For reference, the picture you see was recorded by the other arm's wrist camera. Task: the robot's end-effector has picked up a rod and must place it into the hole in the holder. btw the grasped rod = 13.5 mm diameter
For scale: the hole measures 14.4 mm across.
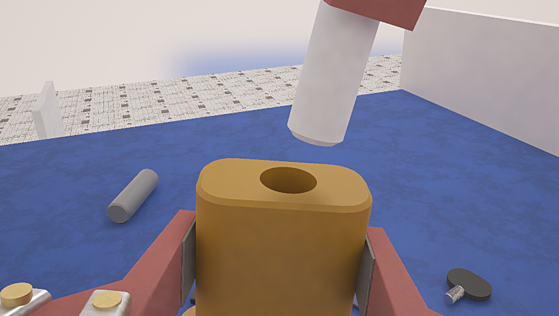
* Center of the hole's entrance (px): [288, 179]
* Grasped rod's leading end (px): [313, 138]
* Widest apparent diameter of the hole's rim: 57 px
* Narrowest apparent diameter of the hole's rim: 26 px
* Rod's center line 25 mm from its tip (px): [344, 31]
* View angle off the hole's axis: 63°
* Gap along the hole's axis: 12.1 mm
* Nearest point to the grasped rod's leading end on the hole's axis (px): [292, 134]
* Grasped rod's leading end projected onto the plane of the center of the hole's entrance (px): [307, 183]
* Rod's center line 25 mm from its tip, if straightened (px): [326, 28]
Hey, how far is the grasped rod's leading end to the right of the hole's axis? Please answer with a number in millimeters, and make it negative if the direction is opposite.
4.9
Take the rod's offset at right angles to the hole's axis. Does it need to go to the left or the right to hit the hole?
left
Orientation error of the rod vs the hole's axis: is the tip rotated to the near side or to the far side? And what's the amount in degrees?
Near side, 5°
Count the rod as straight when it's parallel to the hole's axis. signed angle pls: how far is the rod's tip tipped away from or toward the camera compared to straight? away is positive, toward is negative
-5°
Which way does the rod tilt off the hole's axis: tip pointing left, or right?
Left
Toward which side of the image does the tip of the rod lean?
Left
